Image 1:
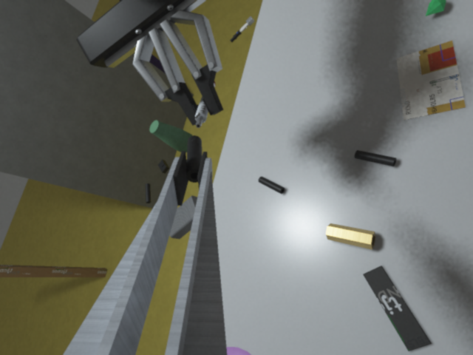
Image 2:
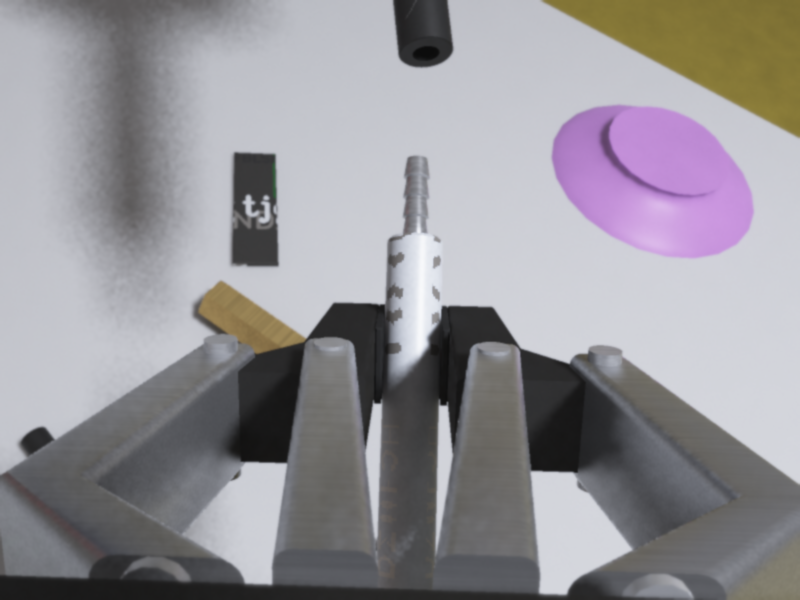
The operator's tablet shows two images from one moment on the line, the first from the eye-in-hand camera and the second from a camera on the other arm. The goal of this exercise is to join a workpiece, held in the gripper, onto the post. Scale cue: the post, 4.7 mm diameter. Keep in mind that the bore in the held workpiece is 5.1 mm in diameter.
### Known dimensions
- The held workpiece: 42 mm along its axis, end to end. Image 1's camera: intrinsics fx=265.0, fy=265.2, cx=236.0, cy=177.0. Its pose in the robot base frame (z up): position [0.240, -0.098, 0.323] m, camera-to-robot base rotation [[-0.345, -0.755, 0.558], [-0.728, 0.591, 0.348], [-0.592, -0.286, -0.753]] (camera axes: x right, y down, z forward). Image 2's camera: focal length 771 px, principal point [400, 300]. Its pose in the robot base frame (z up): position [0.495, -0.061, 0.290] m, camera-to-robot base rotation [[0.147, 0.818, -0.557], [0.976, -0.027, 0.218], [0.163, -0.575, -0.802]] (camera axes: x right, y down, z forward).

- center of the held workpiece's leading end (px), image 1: [194, 141]
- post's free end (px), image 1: [198, 126]
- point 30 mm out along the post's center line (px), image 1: [192, 145]
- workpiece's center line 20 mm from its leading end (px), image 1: [194, 156]
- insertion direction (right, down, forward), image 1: [0.02, -0.60, 0.80]
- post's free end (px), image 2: [417, 159]
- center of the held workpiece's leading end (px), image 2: [426, 53]
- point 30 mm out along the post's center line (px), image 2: [421, 3]
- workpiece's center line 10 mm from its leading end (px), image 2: [420, 6]
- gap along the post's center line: 21.1 mm
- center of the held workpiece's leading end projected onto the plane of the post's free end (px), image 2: [423, 162]
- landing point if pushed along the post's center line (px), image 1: [198, 128]

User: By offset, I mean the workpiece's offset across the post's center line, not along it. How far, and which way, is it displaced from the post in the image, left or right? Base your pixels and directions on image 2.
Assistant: 1.1 mm right

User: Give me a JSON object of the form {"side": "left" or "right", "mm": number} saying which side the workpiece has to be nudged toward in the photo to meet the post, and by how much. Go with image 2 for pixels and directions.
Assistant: {"side": "left", "mm": 1.1}

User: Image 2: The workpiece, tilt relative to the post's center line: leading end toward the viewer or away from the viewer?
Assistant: toward

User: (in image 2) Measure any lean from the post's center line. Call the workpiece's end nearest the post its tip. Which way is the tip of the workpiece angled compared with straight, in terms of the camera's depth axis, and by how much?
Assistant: Toward the camera, 5°

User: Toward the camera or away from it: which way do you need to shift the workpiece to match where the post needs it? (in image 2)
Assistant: Toward

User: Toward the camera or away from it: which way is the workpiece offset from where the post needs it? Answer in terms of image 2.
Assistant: Away

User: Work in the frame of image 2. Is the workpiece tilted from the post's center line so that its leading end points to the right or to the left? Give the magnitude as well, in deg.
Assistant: right, 7°

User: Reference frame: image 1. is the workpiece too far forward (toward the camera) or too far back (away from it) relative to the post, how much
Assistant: too far back, 2.0 mm
